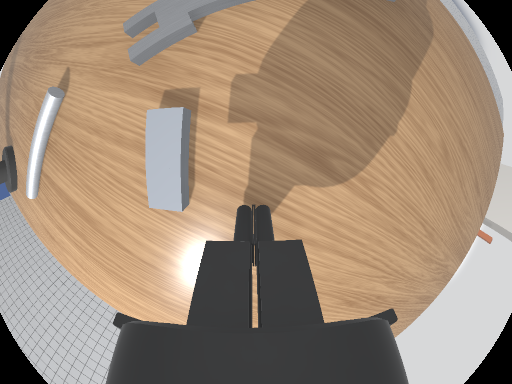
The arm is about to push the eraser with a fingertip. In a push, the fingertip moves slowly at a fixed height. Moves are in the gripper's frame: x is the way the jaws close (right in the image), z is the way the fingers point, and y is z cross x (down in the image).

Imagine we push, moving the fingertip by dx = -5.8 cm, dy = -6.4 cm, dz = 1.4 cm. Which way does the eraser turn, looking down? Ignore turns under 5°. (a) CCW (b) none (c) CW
a
